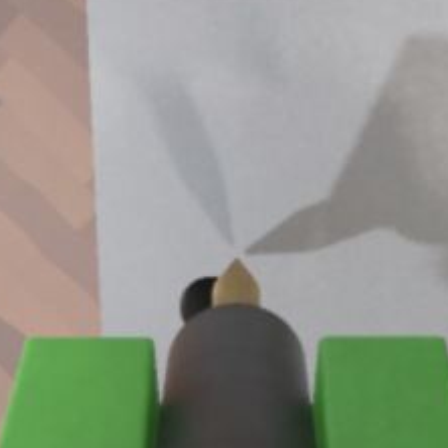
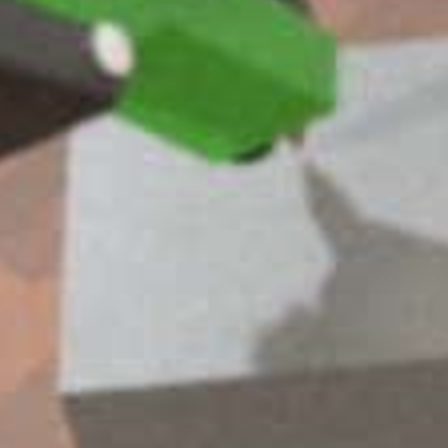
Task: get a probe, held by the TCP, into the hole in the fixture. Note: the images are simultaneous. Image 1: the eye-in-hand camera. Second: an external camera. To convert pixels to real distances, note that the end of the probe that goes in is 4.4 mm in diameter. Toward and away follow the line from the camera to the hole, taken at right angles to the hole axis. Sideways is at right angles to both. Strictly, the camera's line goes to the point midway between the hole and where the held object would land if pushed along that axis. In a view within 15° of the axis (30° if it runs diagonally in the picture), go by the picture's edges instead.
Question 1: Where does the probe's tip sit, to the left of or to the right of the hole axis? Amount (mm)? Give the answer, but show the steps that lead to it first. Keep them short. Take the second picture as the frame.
Tip at (298,148), hole at (246,140)
Gap along the axis ≈ 1.2 mm
Pushed straight in, it lands at (300,155)
Its miss has a component of 49.6 px right
Scale that way ≈ 9.5 px/mm
Offset = 49.6 / 9.5 = 5.2 mm
Answer: 5.2 mm right
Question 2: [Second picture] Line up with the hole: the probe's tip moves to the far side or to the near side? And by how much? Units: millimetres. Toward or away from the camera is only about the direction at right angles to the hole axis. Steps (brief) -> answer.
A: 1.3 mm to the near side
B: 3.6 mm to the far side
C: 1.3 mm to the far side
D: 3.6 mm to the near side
The second picture: tip at (298,148), hole at (246,140)
The first picture: tip at (236,261), hole at (212,309)
Let g be the gap along the axis, d the offset away from the second picture's camera, and s the offset to the right in the second picture
s ≈ 5.2 mm
In the second picture it looks -2.0 mm out along the axis: 0.66 g + 0.75 d - 0.01 s = -2.0
In the first picture it looks 0.3 mm across the axis (right is positive): -0.85 d - 0.53 s = 0.3
Solving: g = 1.1 mm, d = -3.6 mm
Answer: B
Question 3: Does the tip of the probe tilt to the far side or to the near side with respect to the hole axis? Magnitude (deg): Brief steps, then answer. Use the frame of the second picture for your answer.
If it were straight, the probe would be seen about 41° from end-on
It's seen about 32° from end-on
Its back end leans 41 - 32 = 9° to the near side, so its tip points to the far side
Answer: 9° to the far side
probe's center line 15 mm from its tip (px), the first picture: (236,341)
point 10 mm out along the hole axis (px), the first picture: (191,359)
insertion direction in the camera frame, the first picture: [0.15, -0.11, 0.98]
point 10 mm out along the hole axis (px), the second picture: (233,77)
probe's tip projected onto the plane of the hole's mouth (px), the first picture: (238,256)
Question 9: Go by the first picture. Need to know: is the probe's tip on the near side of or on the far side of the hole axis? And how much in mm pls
6.3 mm to the near side
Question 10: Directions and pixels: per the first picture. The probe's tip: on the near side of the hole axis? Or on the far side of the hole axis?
near side
